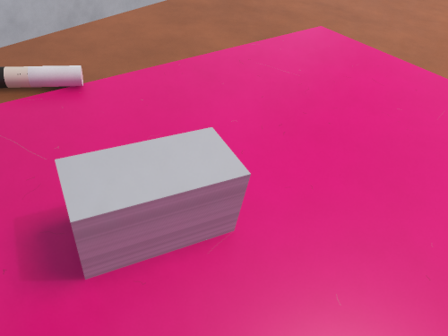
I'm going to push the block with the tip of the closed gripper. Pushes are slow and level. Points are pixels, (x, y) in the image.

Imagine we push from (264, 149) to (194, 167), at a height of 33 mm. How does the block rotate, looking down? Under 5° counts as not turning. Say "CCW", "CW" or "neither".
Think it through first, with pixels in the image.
In the image, it goes mostly left.
The center of mass is at (152, 198). Projected to the push's height, it's at (153, 181).
The push's line passes through the center of mass.
Pushing left, through the center of mass, slides it with almost no turn.
Answer: neither
